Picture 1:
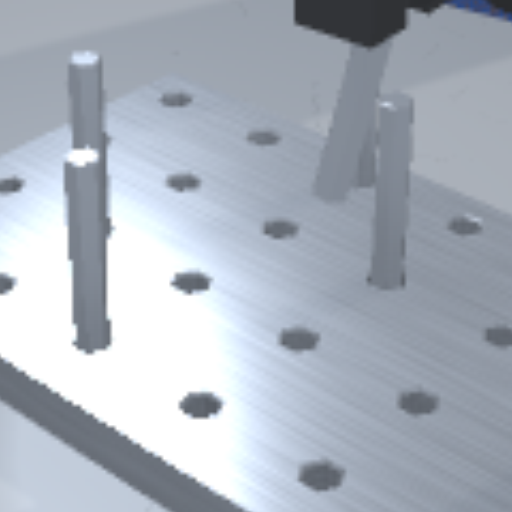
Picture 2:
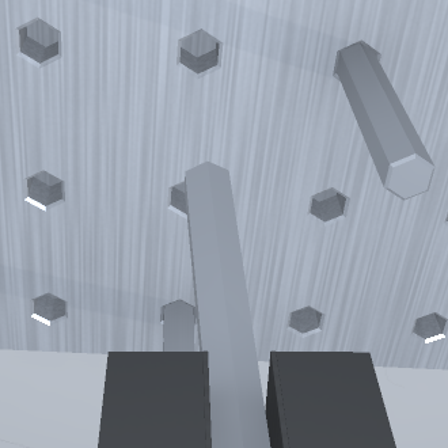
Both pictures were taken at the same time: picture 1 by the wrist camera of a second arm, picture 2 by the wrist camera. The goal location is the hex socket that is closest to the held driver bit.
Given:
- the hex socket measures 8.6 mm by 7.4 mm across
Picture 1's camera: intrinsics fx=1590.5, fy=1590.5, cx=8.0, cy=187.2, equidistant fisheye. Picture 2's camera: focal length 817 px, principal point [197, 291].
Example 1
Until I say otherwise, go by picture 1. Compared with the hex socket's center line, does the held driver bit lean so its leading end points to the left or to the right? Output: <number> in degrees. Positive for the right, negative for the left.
-11.8
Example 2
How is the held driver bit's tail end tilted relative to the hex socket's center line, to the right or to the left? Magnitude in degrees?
11.8° right
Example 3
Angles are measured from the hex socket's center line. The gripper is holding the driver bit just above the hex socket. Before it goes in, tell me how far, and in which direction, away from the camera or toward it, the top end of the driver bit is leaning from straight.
4.3 degrees, toward the camera
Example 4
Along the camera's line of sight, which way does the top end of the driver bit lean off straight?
Toward the camera
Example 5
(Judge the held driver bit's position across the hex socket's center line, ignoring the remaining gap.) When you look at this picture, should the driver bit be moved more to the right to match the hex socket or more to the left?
left
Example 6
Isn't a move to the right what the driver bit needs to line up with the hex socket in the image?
No
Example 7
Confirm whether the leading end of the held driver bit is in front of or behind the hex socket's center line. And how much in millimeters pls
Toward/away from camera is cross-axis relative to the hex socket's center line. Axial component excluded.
3.2 mm in front
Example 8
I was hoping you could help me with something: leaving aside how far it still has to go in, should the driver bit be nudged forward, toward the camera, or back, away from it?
back
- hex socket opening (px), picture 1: [299, 338]
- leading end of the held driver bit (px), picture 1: [329, 193]
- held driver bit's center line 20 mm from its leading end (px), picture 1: [353, 112]
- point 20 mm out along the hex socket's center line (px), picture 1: [301, 261]
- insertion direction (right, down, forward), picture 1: [0.07, 0.86, 0.51]
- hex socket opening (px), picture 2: [199, 54]
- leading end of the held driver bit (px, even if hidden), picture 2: [206, 178]
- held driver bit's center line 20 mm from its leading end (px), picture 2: [217, 269]
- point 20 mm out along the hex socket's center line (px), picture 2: [201, 95]
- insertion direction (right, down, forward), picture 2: [-0.02, -0.60, 0.80]
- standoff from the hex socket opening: 38.7 mm
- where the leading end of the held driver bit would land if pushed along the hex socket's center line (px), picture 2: [201, 84]
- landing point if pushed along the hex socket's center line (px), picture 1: [323, 348]
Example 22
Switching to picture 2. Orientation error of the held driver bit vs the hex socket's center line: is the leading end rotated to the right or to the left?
left
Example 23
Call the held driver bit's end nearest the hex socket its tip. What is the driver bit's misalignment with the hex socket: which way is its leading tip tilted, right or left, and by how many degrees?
Left, 2.5 degrees
